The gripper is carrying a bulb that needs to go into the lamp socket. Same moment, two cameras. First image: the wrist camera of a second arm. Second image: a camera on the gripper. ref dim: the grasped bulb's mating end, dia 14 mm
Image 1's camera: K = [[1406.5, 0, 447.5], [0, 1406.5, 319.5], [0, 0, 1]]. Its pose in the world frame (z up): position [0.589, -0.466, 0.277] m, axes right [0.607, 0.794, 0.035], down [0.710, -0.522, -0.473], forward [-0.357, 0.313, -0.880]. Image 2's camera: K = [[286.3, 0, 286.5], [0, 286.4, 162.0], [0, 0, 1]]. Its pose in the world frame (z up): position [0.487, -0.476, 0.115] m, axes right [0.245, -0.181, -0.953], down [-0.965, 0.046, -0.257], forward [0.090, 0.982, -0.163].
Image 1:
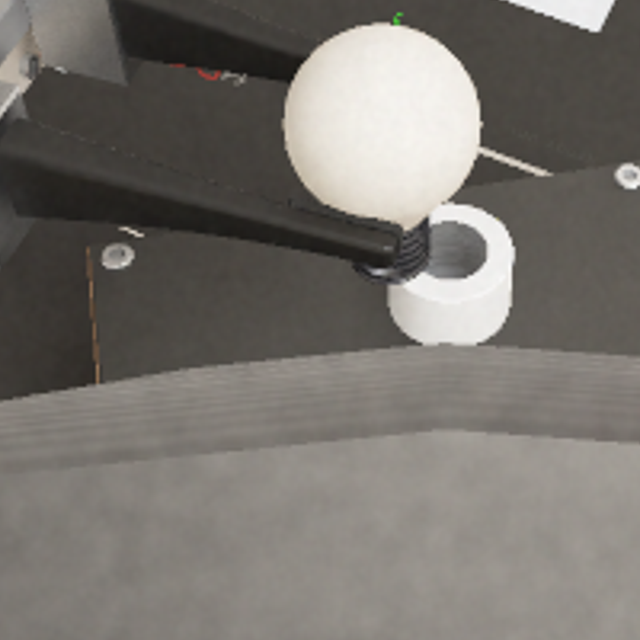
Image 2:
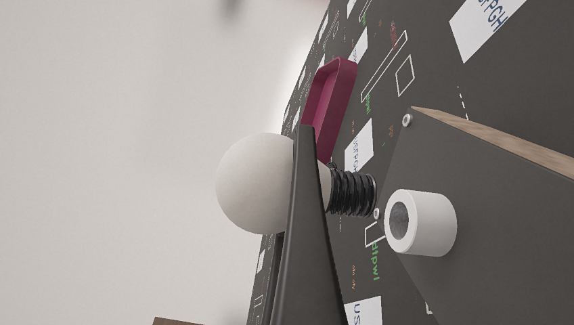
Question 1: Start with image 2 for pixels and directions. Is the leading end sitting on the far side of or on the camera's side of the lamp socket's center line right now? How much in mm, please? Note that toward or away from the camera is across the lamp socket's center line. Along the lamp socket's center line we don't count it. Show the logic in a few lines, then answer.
Image 2: leading end at (368, 195), lamp socket at (398, 220)
Image 1: leading end at (390, 254), lamp socket at (450, 250)
Let g be the gap along the axis, d the offset away from image 2's camera, and s the offset downward in image 2
s ≈ -7.0 mm
In image 2 it looks 8.9 mm out along the axis: 0.88 g + 0.48 d + 0.02 s = 8.9
In image 1 it looks -10.0 mm across the axis (right is positive): 0.75 d - 0.66 s = -10.0
Solving: g = 20.9 mm, d = -19.5 mm
=> camera's side, 19.5 mm

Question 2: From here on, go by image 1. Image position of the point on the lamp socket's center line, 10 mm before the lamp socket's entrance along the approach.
(450, 215)

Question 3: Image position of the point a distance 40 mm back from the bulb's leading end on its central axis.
(380, 83)

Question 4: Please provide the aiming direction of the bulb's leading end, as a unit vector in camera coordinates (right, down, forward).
[0.00, 0.58, 0.81]

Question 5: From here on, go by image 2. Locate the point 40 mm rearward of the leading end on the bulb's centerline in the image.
(237, 179)

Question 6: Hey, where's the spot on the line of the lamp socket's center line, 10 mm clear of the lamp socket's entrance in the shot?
(373, 217)

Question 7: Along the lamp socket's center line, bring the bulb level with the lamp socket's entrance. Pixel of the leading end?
(431, 203)

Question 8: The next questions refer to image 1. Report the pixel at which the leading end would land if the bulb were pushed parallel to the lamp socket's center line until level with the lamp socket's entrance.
(393, 327)

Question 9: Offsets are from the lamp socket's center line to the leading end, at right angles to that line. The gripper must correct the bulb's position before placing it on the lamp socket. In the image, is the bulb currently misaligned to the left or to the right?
To the left
